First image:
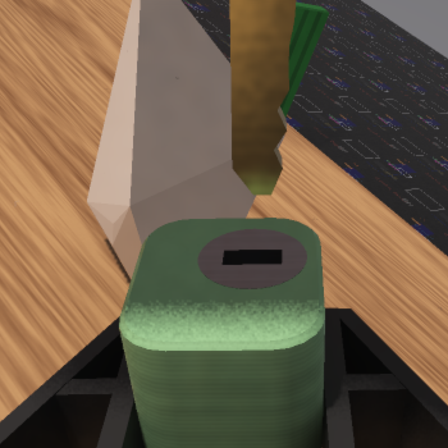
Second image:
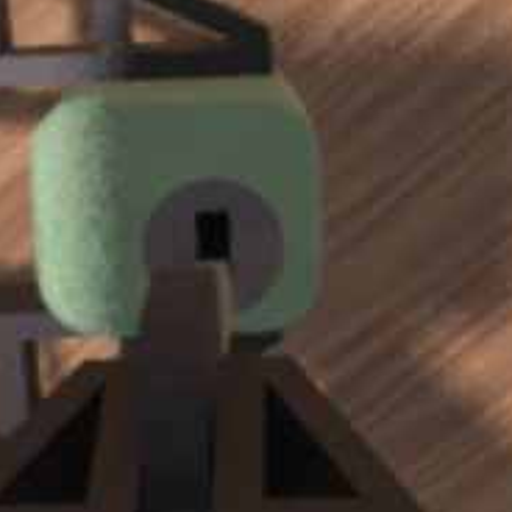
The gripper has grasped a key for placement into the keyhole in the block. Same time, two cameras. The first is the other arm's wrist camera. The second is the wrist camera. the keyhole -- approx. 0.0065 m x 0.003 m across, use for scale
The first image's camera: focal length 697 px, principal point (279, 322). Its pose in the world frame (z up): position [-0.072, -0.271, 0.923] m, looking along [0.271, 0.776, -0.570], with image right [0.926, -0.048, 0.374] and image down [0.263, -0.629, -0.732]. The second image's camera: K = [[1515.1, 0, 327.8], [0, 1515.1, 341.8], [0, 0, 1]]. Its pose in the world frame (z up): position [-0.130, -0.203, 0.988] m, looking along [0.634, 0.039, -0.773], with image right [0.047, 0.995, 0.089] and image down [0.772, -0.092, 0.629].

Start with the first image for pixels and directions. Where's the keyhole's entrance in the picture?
(252, 257)

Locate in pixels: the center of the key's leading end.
(262, 188)

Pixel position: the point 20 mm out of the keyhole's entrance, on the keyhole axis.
(242, 74)

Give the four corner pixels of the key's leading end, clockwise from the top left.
(253, 182), (270, 182), (271, 195), (253, 195)

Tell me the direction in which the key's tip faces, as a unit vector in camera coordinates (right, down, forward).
[-0.03, 0.75, 0.66]

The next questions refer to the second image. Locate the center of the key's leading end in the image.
(215, 287)

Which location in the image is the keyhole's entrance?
(213, 248)

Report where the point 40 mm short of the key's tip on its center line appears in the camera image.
(181, 501)

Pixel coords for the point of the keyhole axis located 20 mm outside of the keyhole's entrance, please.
(213, 307)

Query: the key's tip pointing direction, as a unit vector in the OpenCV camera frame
[-0.02, -0.33, 0.95]

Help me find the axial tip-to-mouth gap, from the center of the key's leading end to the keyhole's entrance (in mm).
8 mm

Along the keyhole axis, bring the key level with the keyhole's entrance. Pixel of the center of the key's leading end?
(215, 264)

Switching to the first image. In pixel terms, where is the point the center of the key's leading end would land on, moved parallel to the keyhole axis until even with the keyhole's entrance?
(265, 256)

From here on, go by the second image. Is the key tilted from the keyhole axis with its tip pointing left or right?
right

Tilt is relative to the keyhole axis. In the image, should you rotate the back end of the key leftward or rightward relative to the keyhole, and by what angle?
Rightward, 3°

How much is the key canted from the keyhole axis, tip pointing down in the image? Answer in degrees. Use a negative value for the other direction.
-3

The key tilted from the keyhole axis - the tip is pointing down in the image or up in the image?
up

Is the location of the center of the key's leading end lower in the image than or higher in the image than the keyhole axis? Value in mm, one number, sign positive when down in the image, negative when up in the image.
1

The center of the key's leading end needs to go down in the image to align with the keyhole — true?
no
